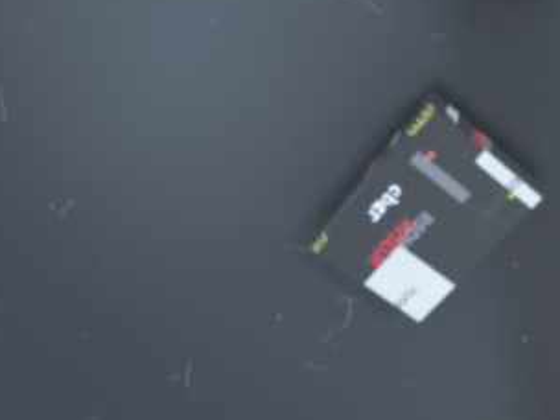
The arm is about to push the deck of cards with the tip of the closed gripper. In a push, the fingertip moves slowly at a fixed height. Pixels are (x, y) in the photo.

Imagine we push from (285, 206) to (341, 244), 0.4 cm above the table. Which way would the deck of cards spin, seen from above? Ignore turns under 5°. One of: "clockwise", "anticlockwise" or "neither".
anticlockwise
